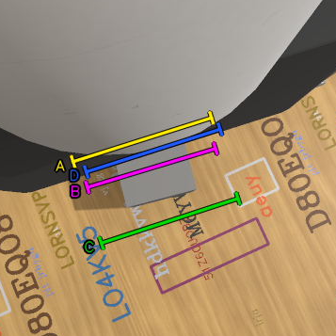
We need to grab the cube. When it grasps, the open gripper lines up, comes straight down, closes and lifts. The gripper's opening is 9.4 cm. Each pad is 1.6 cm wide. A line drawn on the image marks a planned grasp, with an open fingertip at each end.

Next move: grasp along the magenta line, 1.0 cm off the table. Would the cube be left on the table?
No.
